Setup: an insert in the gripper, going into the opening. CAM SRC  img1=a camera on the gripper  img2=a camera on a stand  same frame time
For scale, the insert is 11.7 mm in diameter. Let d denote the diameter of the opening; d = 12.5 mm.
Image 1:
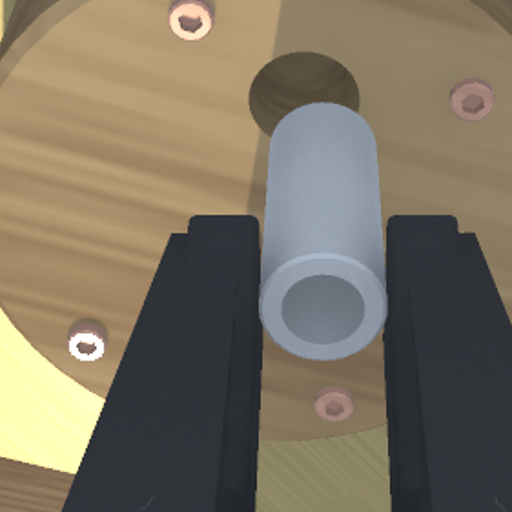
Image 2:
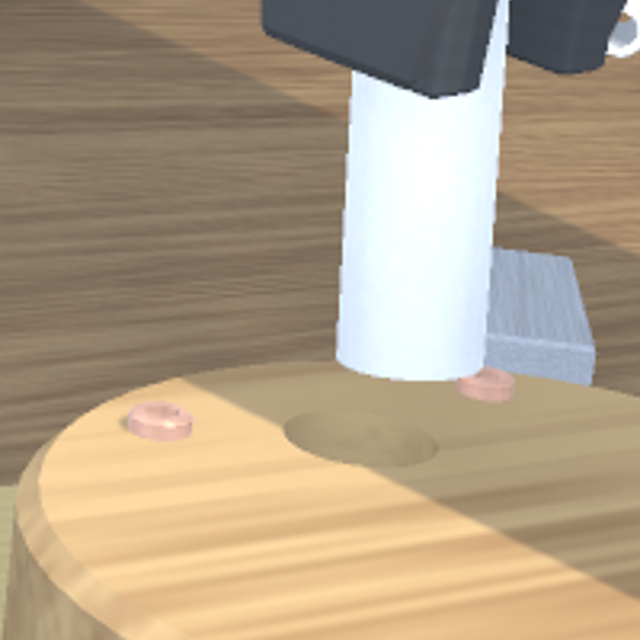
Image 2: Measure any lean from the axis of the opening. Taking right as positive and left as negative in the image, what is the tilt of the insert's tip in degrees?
4°

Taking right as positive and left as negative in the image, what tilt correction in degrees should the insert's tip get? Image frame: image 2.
-4°

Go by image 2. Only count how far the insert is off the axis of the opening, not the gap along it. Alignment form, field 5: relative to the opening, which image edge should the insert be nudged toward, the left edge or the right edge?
Left edge

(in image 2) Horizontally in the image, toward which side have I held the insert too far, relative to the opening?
The right.

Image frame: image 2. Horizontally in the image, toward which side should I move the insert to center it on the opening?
The left.

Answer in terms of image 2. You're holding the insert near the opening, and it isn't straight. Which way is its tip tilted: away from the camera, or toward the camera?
toward
